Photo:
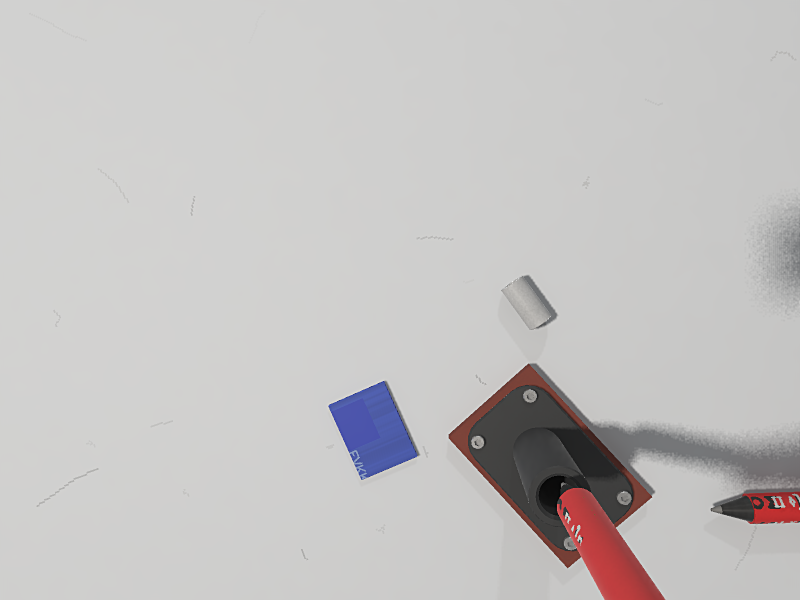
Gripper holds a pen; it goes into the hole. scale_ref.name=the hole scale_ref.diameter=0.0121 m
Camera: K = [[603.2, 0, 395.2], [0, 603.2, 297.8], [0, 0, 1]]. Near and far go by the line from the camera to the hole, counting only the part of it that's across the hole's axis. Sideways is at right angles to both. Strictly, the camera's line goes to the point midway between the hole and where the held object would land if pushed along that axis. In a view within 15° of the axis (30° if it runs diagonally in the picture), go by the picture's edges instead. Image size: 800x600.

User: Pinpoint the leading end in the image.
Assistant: [563, 484]
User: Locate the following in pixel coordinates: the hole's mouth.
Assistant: [560, 497]
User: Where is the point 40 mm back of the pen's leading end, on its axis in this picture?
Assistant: [613, 566]
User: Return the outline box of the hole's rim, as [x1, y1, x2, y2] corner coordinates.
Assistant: [539, 476, 580, 517]
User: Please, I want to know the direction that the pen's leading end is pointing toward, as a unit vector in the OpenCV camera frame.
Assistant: [-0.01, -0.16, 0.99]
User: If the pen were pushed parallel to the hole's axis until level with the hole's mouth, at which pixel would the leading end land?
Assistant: [560, 479]
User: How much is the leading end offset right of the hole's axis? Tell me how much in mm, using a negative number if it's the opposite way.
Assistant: 2
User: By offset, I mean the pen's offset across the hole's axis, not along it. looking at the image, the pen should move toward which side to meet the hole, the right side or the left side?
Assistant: the left side
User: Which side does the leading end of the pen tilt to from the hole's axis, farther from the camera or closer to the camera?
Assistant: closer
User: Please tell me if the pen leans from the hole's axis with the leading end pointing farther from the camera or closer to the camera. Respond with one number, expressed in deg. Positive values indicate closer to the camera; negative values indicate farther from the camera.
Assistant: 8.7
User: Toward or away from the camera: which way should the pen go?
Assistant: Away from the camera
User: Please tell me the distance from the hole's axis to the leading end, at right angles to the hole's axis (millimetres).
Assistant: 5 mm
